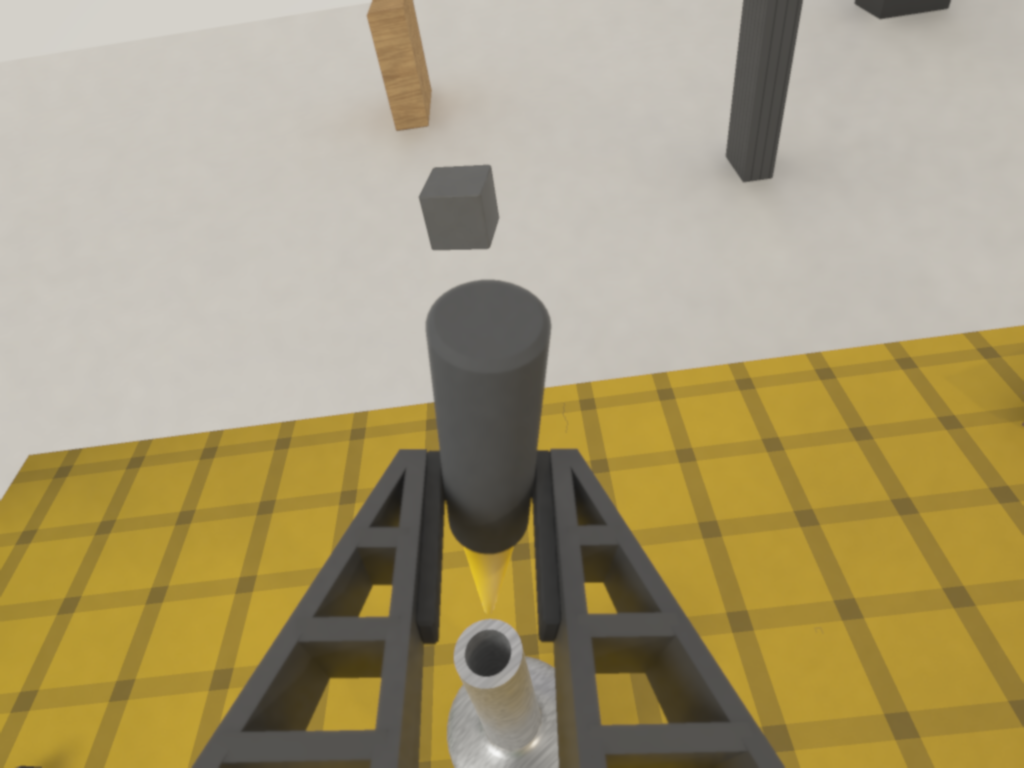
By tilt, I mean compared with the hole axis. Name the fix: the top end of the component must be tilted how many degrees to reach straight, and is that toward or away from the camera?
11 degrees away from the camera

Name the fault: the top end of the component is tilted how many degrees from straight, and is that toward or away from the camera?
11 degrees toward the camera

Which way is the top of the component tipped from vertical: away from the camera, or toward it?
toward

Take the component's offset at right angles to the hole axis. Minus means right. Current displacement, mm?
-4 mm

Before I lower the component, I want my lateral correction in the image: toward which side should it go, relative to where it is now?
The left.

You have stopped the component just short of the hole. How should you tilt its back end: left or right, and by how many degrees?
Left, 5°

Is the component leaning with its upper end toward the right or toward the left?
Its upper end is leaning toward the right.

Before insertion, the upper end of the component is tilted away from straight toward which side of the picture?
Right
